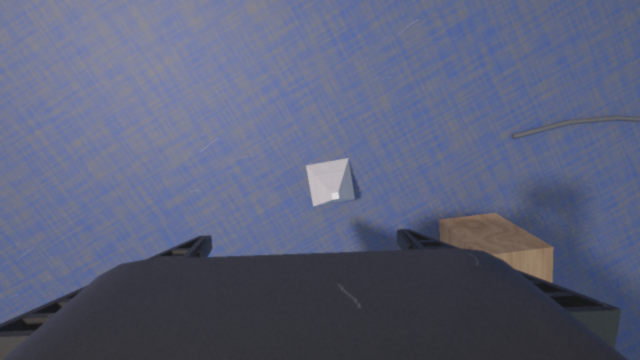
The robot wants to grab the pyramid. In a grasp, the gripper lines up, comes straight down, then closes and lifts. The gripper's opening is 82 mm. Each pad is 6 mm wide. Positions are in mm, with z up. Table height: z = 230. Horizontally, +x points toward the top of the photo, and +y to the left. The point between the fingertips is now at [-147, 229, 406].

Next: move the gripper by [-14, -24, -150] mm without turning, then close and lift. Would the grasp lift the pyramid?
Yes

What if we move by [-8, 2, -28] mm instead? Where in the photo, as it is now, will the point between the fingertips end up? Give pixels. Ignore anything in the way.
[301, 233]

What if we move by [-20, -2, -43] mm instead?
[308, 245]
